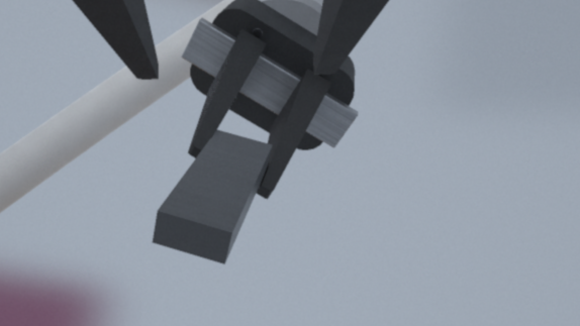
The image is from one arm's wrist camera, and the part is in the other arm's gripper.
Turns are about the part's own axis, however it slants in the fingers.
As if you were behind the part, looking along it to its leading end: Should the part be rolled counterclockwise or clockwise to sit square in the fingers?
Counterclockwise
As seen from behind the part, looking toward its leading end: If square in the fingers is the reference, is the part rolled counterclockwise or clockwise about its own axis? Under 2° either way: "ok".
Clockwise
